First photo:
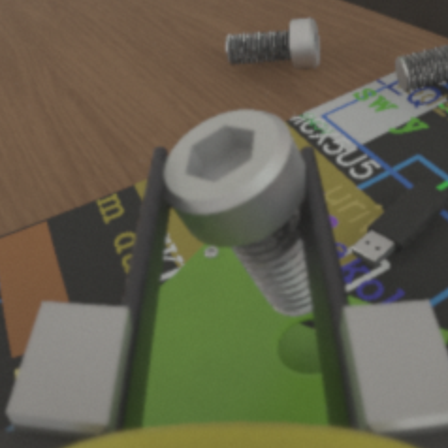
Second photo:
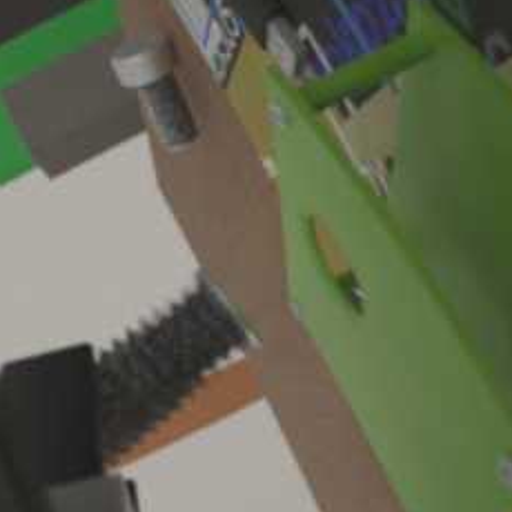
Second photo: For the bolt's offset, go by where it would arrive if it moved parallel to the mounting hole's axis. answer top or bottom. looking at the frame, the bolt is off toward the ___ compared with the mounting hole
top
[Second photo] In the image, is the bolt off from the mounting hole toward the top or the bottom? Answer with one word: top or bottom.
top
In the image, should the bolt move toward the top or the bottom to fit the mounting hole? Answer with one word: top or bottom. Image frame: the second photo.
bottom
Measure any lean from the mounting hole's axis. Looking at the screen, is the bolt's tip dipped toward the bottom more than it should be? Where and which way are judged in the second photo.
No
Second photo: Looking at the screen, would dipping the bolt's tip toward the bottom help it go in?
Yes
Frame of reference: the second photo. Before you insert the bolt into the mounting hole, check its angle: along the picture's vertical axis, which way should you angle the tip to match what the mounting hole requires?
Down
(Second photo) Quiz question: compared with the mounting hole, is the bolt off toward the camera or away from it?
Away from it
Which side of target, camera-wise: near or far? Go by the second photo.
Far.
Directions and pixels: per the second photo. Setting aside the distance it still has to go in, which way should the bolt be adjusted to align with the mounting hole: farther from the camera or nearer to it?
Nearer
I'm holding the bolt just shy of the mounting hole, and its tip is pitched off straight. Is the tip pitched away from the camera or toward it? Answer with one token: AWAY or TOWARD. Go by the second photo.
TOWARD
